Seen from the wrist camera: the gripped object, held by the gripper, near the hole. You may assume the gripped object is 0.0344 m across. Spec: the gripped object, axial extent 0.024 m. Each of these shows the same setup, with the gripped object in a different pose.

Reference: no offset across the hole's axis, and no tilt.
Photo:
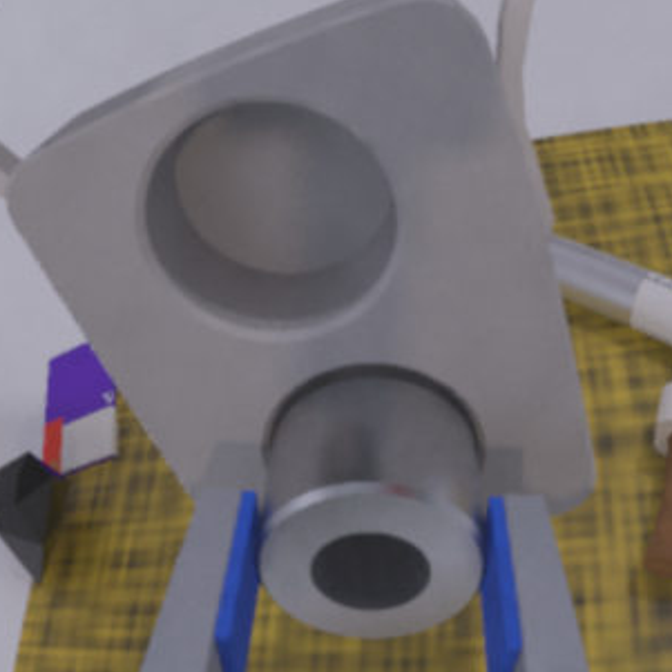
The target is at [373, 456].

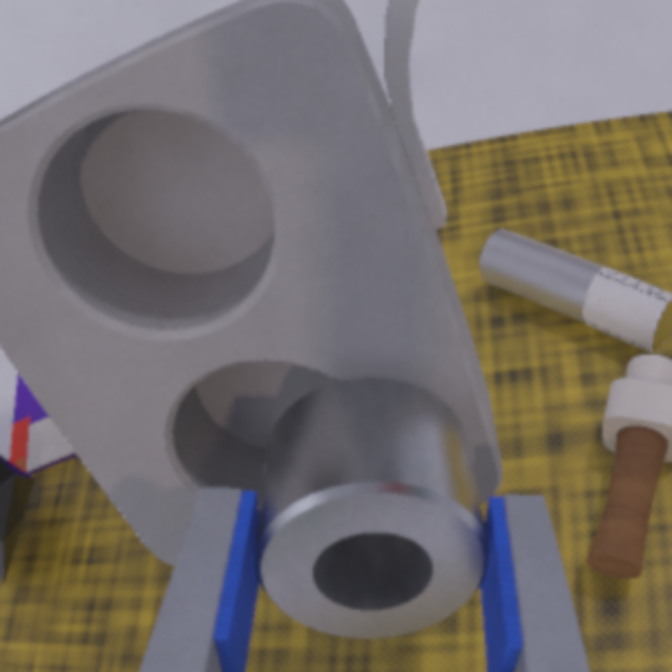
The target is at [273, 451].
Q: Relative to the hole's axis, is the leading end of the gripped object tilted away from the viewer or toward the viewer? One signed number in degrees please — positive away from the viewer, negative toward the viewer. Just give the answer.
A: 0.4
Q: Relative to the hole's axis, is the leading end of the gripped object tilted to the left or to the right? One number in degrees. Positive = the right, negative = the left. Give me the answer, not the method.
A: -3.3

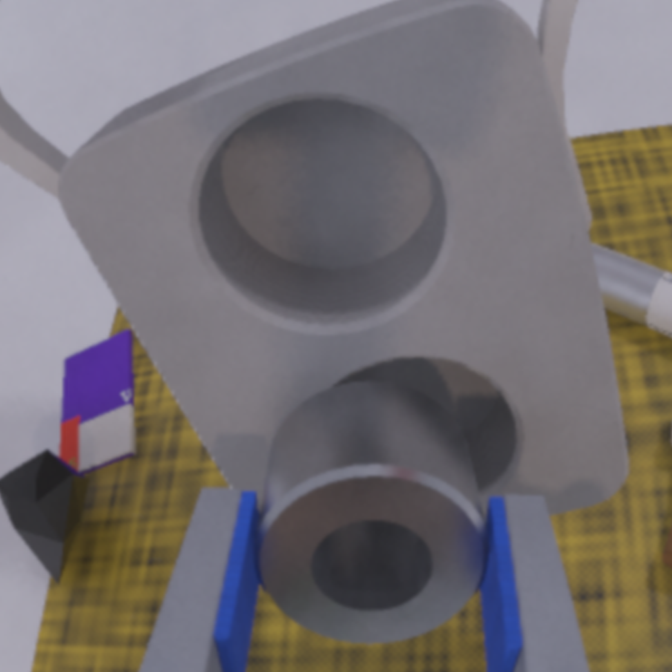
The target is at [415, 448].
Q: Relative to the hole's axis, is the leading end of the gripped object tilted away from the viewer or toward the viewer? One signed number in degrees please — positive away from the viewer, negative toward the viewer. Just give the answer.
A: 7.2
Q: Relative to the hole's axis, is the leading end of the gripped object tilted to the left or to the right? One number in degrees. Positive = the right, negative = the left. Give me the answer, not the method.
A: -2.3

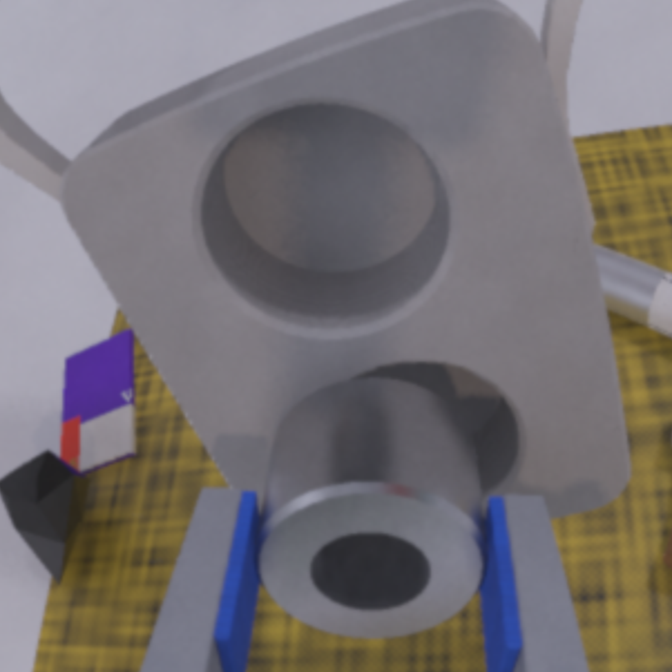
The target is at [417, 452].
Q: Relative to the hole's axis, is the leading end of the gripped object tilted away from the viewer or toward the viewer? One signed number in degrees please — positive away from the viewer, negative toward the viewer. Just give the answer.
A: 0.0
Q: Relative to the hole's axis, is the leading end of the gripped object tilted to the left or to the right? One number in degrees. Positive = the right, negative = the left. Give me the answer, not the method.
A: 0.0
